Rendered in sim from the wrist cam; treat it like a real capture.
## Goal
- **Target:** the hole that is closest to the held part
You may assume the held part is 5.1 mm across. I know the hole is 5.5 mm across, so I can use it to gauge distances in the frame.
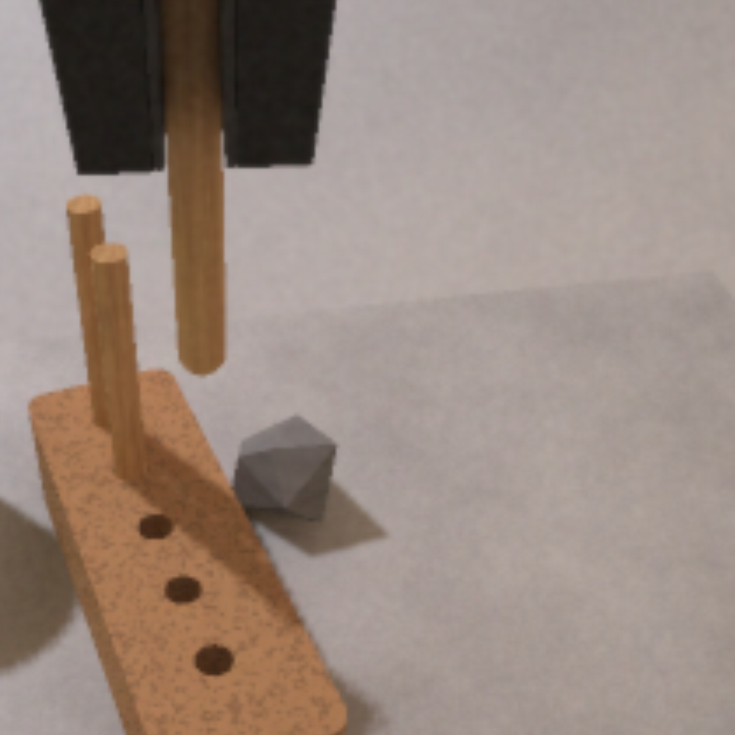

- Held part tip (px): (202, 370)
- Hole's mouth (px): (213, 660)
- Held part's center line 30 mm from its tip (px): (192, 87)
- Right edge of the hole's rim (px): (234, 659)
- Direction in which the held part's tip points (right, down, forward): [0.04, 0.68, 0.73]
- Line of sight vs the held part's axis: 53.1°

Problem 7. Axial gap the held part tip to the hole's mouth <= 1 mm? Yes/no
No
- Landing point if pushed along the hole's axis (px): (213, 661)
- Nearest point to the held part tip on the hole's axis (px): (202, 369)

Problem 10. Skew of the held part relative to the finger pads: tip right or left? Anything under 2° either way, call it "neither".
neither
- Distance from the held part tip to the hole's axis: 0.2 mm
